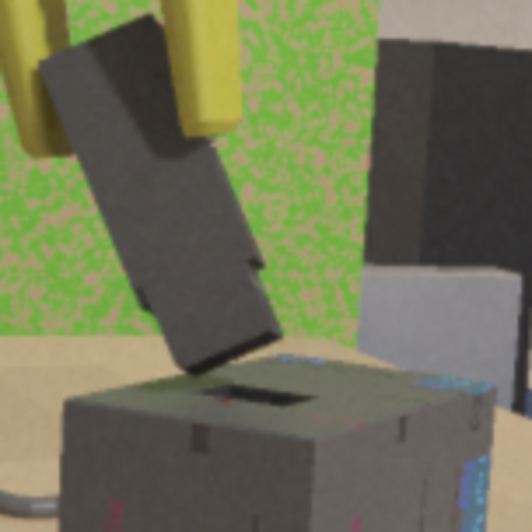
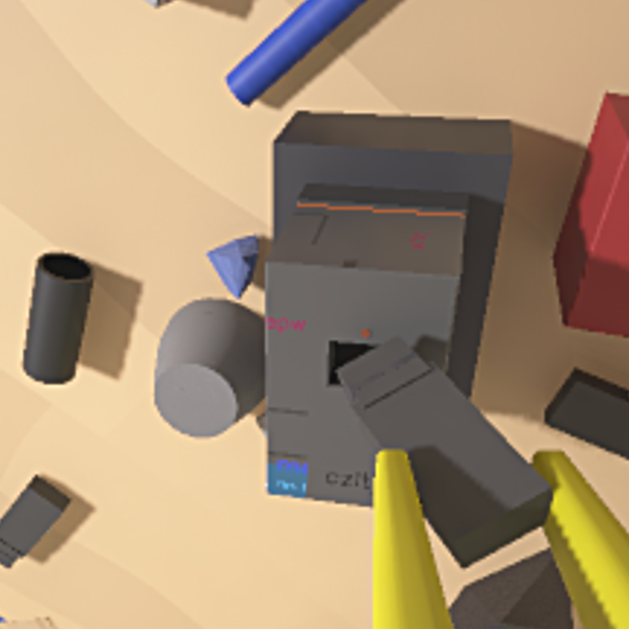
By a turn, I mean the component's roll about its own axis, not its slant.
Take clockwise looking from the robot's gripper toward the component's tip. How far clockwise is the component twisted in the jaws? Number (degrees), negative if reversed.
-21.8

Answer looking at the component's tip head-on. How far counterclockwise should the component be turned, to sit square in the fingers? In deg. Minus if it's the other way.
+21.8

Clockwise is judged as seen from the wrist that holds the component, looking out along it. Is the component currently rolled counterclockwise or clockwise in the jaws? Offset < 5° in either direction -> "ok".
Counterclockwise
